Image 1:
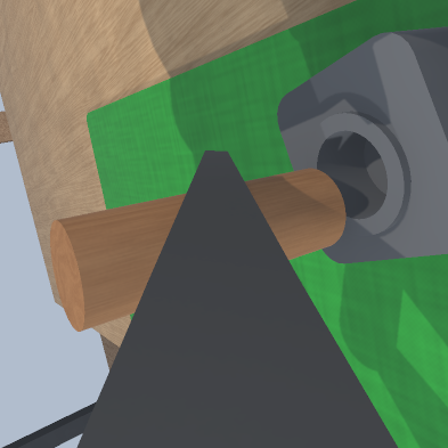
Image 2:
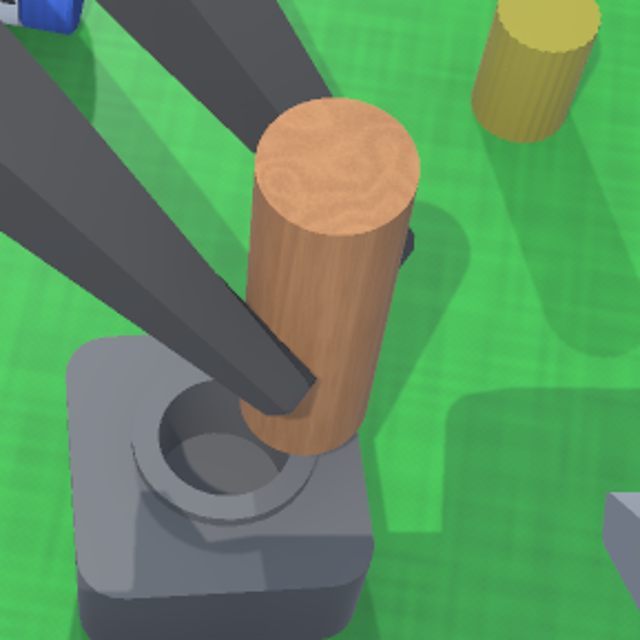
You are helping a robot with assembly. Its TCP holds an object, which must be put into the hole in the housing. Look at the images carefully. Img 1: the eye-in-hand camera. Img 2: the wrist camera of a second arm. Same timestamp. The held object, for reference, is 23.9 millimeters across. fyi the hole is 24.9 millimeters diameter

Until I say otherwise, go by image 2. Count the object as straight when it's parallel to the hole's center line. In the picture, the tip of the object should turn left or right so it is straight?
left

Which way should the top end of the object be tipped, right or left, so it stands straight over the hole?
It should be tipped right.

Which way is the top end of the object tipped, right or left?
It's tipped left.

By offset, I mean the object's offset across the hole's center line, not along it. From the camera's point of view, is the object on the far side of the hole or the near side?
The far side

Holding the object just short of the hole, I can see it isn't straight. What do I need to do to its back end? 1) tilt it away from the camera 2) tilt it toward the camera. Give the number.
1

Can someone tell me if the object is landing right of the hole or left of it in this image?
It's landing right of it.
